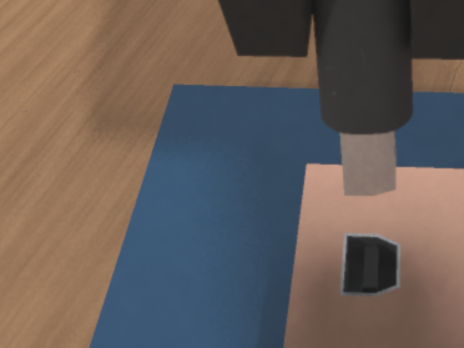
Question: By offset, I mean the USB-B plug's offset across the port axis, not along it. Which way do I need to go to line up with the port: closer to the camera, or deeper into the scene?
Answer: Closer to the camera.
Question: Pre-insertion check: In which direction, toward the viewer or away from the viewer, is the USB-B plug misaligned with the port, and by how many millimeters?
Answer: Away from the viewer, 5.1 mm
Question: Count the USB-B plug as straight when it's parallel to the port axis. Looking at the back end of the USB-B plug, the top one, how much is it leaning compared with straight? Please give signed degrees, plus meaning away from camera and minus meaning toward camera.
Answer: +21°
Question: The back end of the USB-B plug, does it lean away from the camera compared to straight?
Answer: Yes
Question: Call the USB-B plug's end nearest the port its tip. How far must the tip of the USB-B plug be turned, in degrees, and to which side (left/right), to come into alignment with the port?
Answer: 2 degrees, left
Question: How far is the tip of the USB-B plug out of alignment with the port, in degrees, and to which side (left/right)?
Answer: 2 degrees, right
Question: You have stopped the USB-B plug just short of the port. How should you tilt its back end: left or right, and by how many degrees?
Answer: Right, 2°
